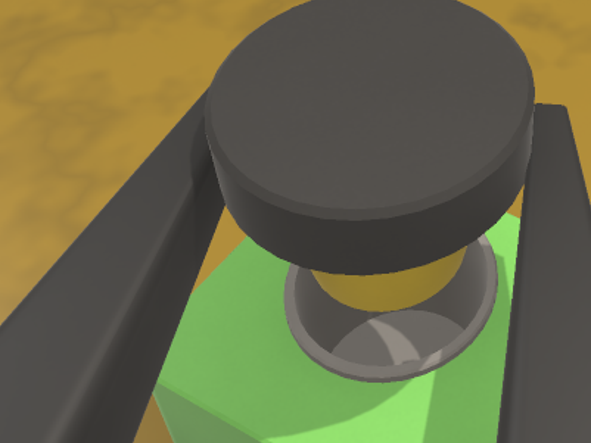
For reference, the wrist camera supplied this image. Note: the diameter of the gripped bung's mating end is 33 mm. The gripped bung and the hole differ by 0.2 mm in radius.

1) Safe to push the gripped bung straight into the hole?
Yes. It's lined up and straight, so guide it straight in.
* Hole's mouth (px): (392, 277)
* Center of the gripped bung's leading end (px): (389, 243)
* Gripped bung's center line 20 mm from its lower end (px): (382, 166)
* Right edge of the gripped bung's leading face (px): (465, 231)
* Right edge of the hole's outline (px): (486, 262)
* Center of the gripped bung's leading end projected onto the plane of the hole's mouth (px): (392, 278)
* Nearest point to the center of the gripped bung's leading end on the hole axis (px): (389, 242)
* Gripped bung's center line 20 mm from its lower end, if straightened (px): (382, 166)
